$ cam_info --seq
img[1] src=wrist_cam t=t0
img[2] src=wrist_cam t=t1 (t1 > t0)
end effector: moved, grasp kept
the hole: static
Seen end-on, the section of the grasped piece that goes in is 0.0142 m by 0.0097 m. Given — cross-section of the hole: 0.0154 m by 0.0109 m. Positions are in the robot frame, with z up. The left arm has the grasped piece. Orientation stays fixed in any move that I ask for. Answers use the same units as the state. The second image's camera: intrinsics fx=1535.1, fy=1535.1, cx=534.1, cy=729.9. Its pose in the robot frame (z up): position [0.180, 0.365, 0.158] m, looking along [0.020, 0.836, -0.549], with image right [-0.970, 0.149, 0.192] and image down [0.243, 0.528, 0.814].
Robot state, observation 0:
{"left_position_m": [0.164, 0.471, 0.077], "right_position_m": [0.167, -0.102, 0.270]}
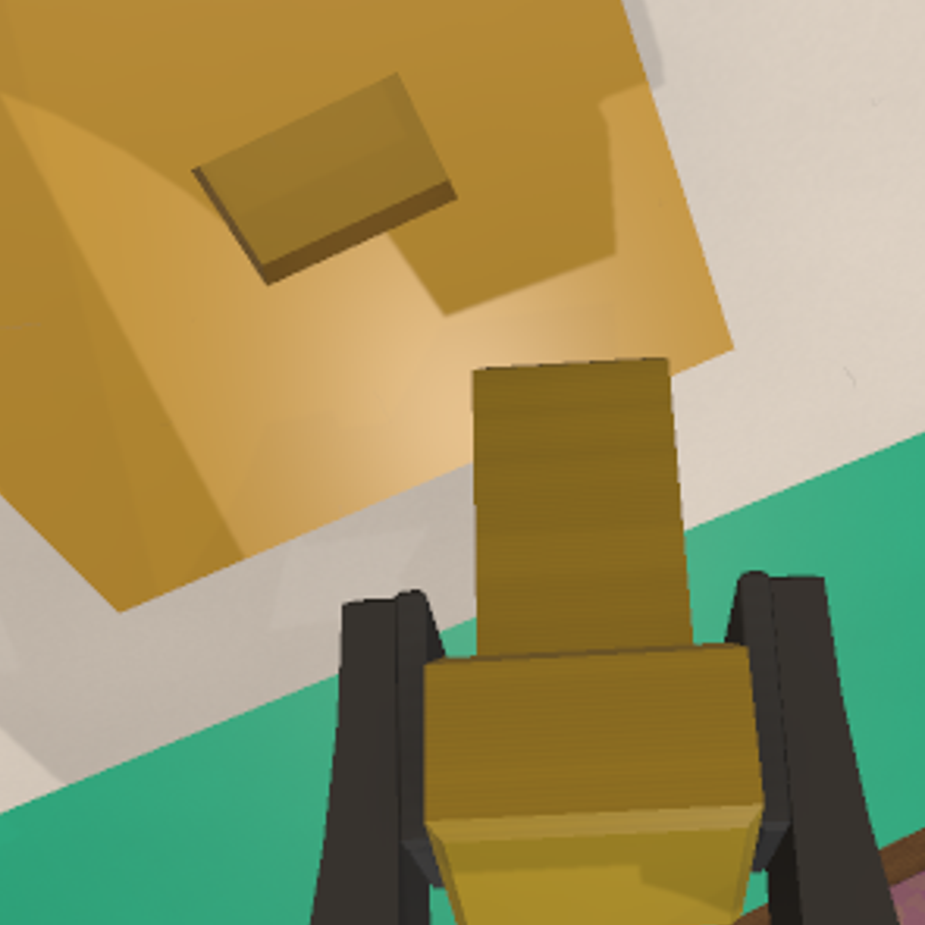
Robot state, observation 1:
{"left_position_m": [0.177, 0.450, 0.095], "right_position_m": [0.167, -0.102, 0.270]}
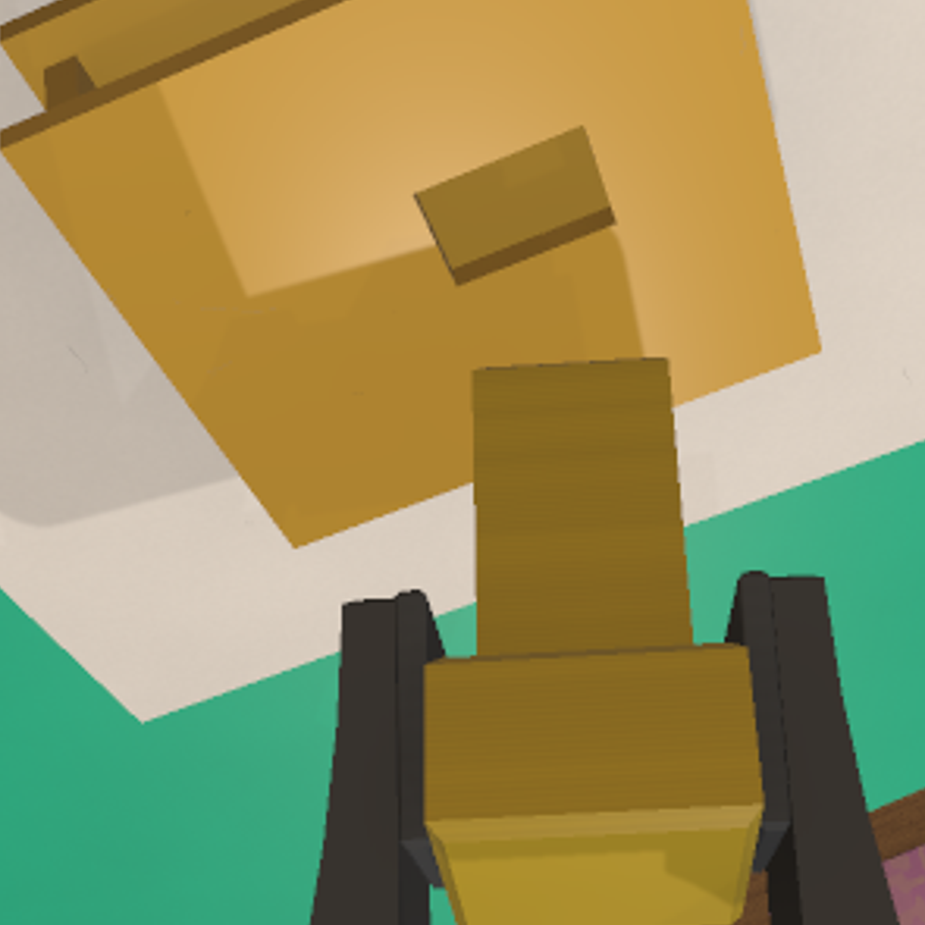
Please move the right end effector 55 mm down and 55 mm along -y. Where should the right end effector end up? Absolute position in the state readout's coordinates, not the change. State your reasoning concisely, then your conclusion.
Now at [0.167, -0.102, 0.270]
Move by [0.000, -0.055, -0.055]
x: 0.167 + 0.000 = 0.167
y: -0.102 - 0.055 = -0.157
z: 0.270 - 0.055 = 0.215
Answer: [0.167, -0.157, 0.215]
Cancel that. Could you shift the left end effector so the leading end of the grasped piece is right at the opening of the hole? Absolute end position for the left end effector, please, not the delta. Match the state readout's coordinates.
[0.177, 0.453, 0.068]
